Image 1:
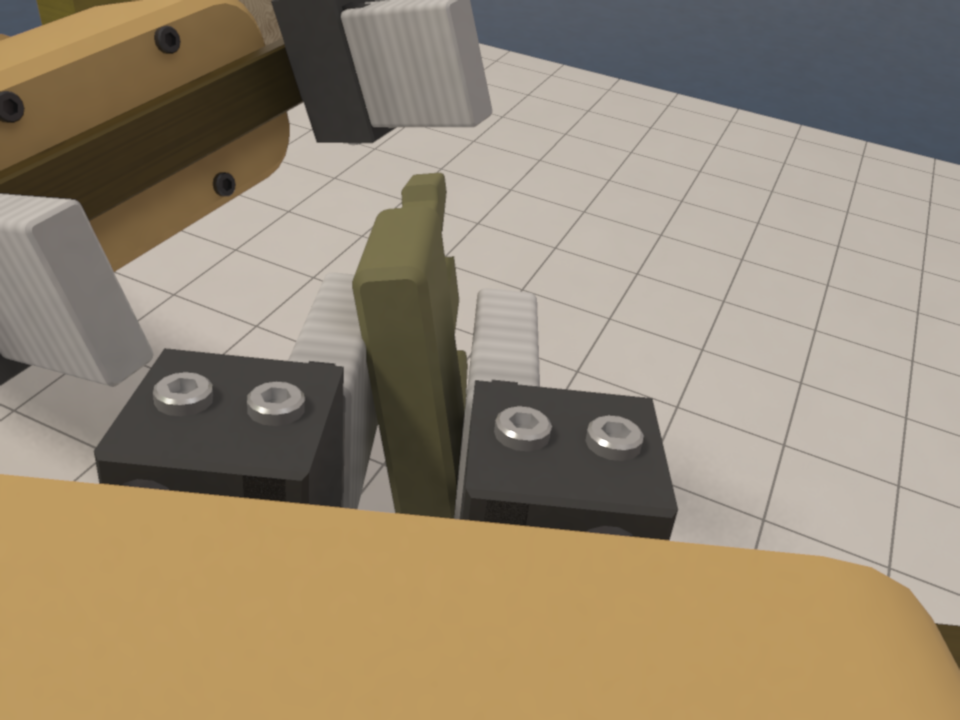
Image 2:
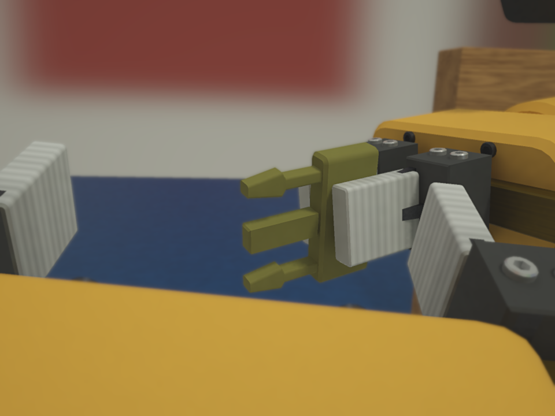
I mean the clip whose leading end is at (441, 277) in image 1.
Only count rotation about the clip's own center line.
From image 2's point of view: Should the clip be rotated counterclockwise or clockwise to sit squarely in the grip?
Counterclockwise
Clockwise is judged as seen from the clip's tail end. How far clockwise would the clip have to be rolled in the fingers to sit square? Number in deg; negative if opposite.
11
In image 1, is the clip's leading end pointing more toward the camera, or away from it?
Away
